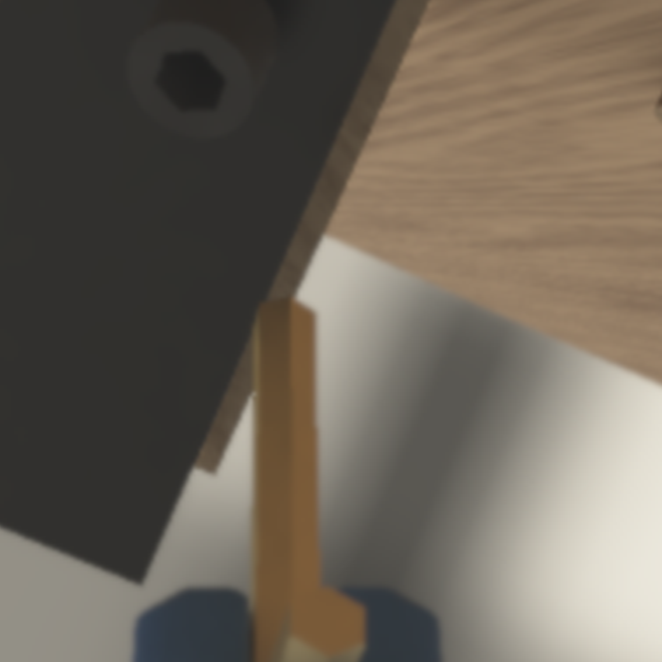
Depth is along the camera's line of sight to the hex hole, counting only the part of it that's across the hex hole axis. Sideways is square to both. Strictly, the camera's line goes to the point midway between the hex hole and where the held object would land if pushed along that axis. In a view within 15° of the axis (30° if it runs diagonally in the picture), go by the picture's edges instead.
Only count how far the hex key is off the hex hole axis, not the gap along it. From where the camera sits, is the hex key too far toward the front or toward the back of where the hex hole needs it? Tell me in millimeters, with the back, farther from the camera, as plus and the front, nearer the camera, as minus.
+11 mm

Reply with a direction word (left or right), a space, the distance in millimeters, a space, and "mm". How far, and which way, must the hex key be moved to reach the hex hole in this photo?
left 12 mm

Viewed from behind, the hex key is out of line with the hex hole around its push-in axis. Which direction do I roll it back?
Clockwise

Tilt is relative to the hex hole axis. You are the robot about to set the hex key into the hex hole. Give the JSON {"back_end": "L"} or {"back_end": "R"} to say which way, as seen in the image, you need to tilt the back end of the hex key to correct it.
{"back_end": "L"}
